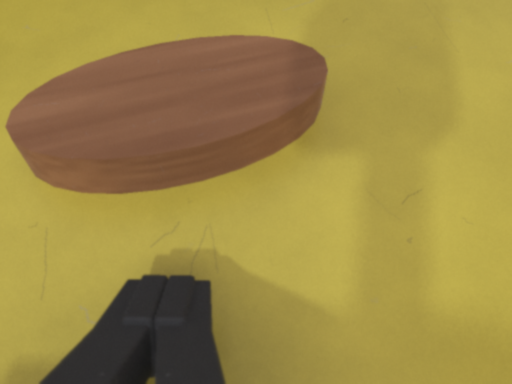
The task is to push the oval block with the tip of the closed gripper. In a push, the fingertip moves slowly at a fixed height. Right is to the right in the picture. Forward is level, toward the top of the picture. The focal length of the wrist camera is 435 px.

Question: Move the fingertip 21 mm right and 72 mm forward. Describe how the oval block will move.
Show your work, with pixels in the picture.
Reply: The push goes from (169, 301) to (254, 98).
In the picture, it goes mostly up.
The center of mass is at (180, 109).
The push's line passes right of the center of mass.
Pushing up, right of the center of mass, turns it counterclockwise.
Answer: It slides, and turns counterclockwise by about 30° (seen from above).
